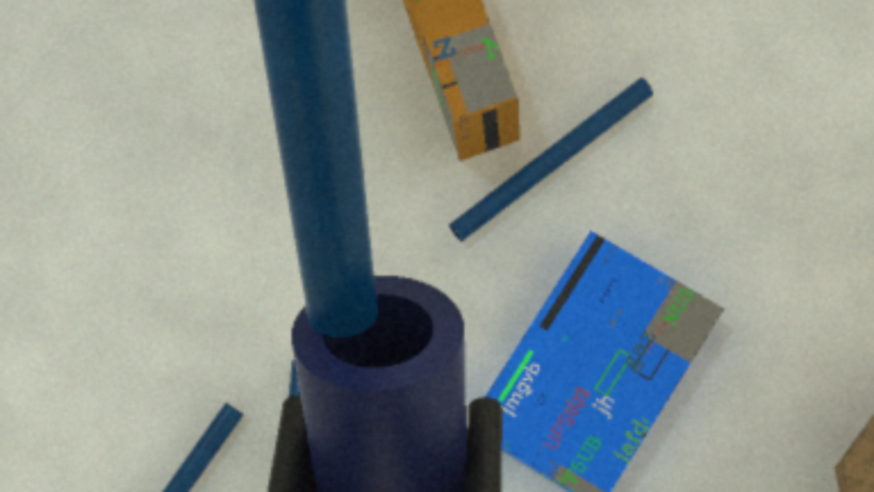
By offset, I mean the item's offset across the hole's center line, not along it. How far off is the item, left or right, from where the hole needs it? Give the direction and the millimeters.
3.0 mm left

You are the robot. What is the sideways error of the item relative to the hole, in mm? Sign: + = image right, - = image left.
-3.0 mm

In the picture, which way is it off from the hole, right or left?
left

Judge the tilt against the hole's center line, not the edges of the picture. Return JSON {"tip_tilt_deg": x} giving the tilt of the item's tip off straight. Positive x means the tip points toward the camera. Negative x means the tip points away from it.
{"tip_tilt_deg": -4}

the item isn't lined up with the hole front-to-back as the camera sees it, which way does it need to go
forward, toward the camera

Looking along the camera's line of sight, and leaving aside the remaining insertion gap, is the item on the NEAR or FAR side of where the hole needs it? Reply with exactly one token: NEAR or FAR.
FAR
